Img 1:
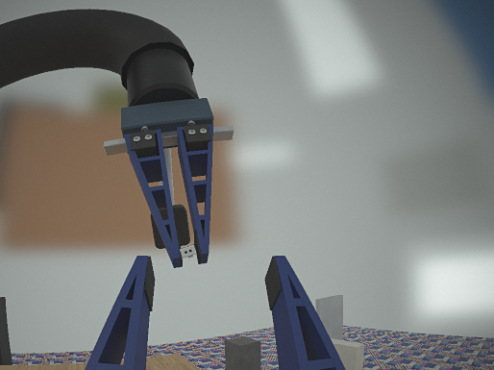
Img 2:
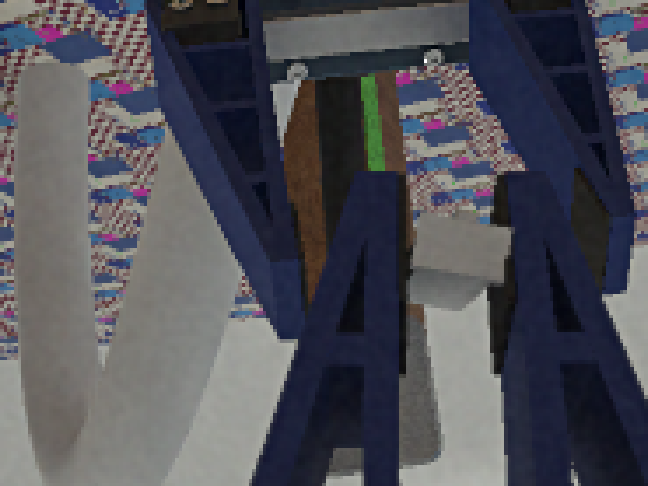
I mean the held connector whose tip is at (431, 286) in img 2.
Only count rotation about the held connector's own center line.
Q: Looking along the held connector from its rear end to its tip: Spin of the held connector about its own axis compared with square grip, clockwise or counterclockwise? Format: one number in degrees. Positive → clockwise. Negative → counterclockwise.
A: 10

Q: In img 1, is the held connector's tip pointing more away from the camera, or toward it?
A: toward
